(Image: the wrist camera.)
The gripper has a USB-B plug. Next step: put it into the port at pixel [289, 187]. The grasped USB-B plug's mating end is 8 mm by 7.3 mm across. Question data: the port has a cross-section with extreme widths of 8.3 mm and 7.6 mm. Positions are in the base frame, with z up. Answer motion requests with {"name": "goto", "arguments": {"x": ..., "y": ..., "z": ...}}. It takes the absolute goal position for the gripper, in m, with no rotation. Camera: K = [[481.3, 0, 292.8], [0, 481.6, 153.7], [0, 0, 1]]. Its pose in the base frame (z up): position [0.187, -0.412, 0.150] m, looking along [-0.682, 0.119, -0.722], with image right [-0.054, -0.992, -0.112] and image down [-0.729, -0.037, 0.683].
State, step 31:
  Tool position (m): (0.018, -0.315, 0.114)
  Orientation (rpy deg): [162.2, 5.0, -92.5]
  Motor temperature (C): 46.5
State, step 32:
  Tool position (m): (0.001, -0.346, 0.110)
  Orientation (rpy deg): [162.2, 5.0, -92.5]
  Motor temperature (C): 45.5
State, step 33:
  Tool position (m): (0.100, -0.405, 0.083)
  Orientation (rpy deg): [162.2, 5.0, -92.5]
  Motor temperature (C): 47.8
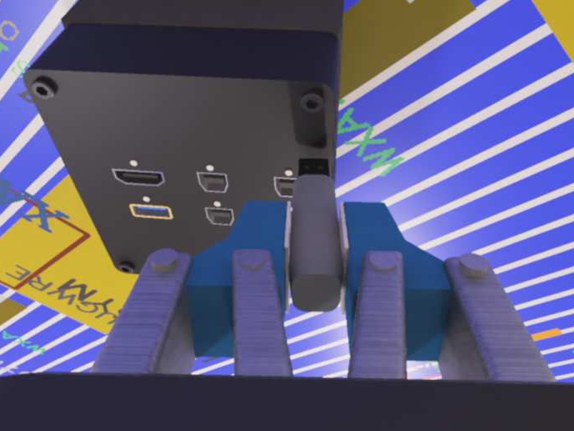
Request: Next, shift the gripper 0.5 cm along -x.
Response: {"name": "goto", "arguments": {"x": 0.095, "y": -0.405, "z": 0.083}}
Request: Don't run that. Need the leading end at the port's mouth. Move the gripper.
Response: {"name": "goto", "arguments": {"x": 0.089, "y": -0.397, "z": 0.080}}
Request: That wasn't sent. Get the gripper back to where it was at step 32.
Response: {"name": "goto", "arguments": {"x": 0.001, "y": -0.346, "z": 0.110}}
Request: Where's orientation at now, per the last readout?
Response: [162.2, 5.0, -92.5]
